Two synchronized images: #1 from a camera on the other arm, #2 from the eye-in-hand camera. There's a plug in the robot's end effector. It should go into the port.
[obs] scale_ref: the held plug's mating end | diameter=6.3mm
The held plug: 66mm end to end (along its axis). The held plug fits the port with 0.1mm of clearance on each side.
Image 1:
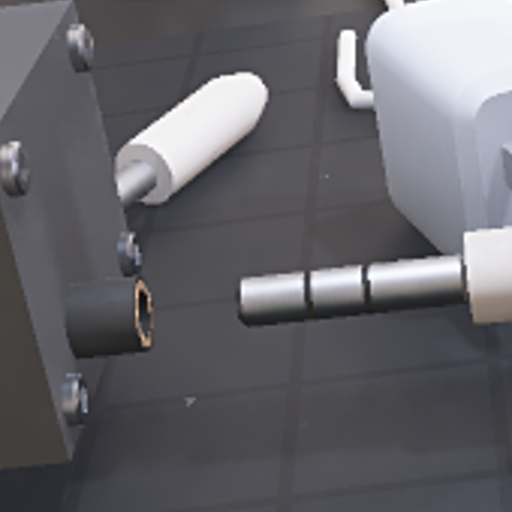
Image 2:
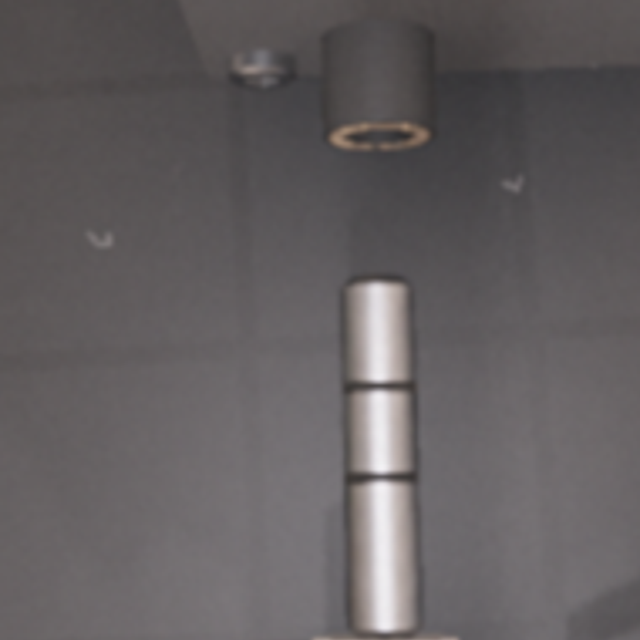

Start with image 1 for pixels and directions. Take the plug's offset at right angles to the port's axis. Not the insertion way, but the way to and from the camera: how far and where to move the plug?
0.6 mm farther from the camera
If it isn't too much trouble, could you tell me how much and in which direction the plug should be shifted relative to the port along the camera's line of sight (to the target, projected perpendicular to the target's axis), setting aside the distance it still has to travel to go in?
0.6 mm away from the camera
